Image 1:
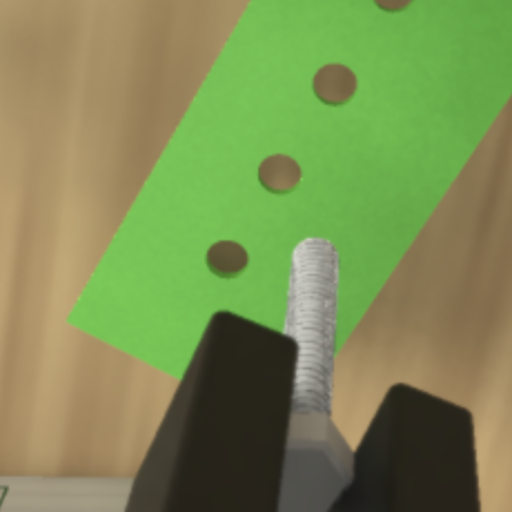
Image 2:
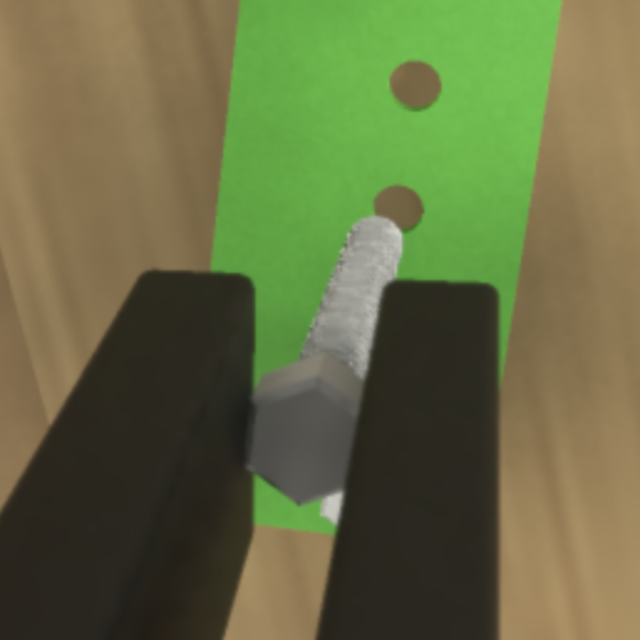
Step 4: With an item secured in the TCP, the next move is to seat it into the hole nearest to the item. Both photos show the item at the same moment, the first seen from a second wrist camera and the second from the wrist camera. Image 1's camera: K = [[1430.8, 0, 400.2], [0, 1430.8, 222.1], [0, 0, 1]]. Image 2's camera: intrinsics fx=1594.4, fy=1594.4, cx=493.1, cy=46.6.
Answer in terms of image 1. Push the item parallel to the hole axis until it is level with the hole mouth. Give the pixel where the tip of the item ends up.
(337, 90)
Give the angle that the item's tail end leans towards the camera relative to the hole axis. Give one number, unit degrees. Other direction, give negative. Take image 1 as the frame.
-2
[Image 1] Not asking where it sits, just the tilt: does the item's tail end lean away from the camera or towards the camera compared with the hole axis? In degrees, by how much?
Away, 2 degrees
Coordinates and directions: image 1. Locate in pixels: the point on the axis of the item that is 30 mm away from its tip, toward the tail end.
(298, 469)
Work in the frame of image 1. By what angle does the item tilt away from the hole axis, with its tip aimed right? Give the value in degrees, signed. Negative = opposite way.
-1
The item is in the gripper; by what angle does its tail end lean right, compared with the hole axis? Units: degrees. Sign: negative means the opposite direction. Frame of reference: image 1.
1
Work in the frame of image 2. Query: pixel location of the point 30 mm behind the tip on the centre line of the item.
(311, 431)
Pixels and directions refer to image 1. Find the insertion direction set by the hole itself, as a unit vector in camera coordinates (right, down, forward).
[0.00, -0.41, 0.91]
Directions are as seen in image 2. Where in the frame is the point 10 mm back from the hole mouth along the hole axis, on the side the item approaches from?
(409, 114)
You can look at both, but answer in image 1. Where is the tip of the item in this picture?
(315, 257)
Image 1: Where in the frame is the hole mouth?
(335, 84)
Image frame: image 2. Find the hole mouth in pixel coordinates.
(414, 86)
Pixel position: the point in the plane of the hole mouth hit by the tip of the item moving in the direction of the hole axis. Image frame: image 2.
(410, 81)
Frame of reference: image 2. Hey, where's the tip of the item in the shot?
(375, 241)
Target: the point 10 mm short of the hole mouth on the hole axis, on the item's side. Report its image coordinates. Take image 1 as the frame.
(331, 114)
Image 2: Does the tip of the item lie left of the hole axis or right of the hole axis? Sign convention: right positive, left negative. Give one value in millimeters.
-0.5
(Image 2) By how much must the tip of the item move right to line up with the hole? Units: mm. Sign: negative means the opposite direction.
0.5
